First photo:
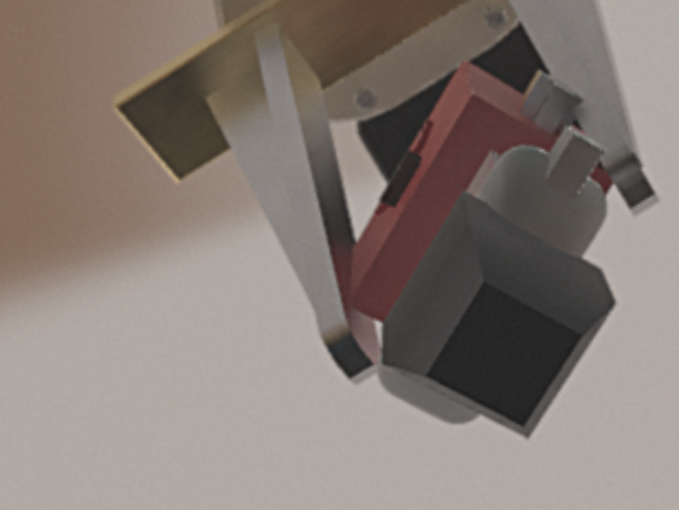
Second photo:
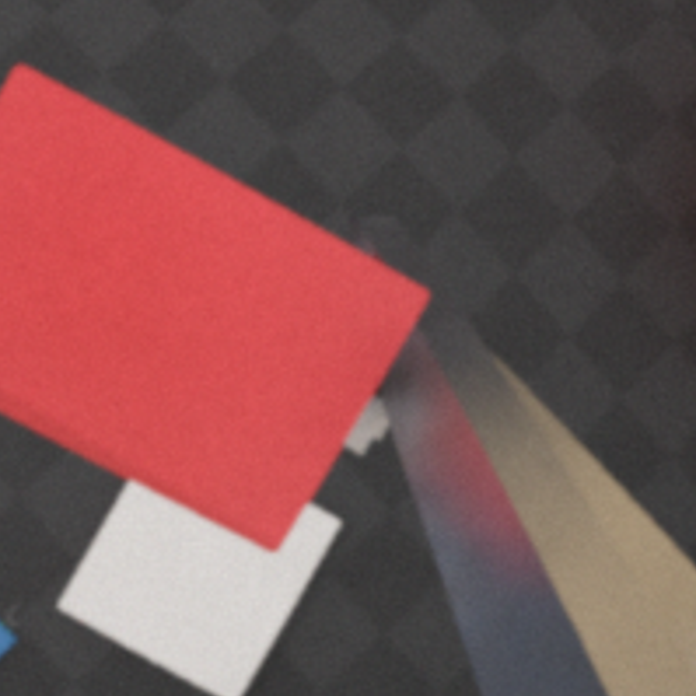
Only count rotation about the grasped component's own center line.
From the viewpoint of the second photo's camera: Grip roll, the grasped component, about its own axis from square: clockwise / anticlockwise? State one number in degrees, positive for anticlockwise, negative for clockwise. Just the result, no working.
-27
